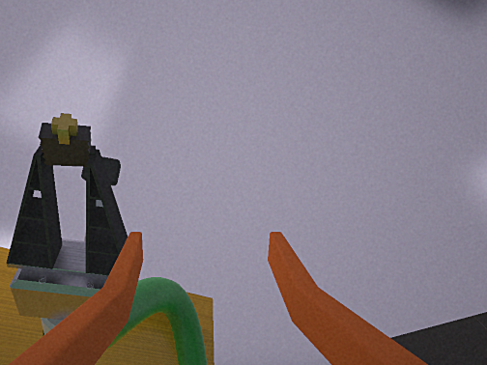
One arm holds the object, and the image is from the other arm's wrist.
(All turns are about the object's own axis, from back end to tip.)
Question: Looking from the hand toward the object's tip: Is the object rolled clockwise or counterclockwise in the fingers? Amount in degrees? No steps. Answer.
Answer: 10 degrees clockwise
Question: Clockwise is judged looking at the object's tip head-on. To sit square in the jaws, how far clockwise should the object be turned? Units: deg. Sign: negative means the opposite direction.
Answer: 10
